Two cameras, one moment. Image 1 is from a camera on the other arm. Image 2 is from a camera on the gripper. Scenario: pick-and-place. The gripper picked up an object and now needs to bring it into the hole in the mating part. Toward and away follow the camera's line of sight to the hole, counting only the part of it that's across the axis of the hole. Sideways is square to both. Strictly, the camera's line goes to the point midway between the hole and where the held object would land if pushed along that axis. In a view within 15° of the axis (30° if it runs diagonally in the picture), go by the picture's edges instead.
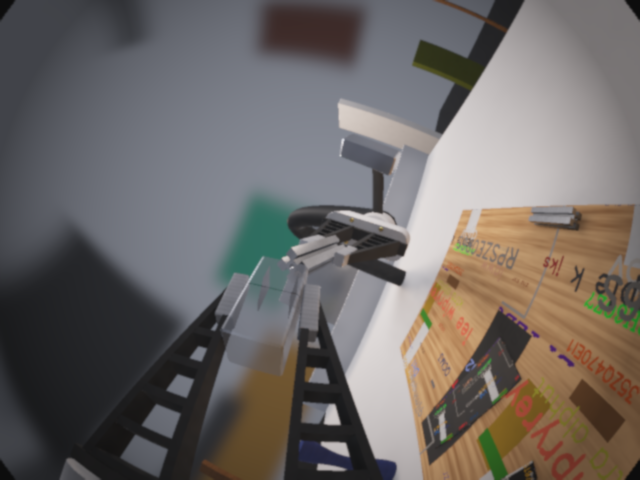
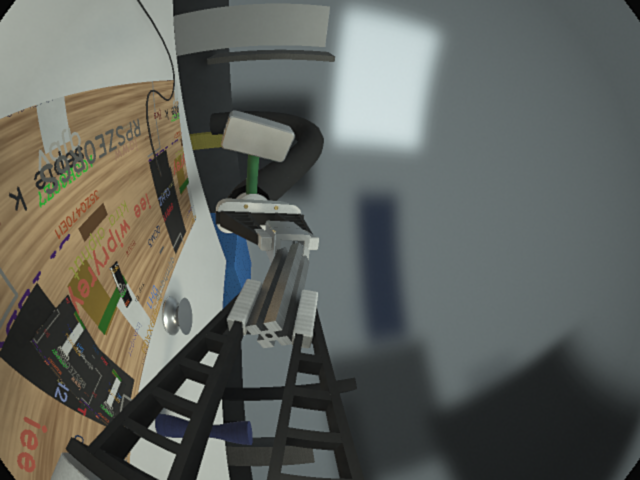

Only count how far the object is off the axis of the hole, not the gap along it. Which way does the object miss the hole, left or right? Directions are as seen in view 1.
right
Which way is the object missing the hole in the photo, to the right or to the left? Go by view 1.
It's missing it to the right.
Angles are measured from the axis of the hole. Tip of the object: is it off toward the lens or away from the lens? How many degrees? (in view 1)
Toward the lens, 11°
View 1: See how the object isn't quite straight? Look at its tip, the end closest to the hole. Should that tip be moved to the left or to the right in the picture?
Right
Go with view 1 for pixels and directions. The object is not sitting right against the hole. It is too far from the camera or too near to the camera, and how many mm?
Too near to the camera, by 1.4 mm.
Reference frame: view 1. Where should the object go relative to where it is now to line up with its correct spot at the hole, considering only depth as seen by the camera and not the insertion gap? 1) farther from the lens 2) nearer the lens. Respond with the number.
1
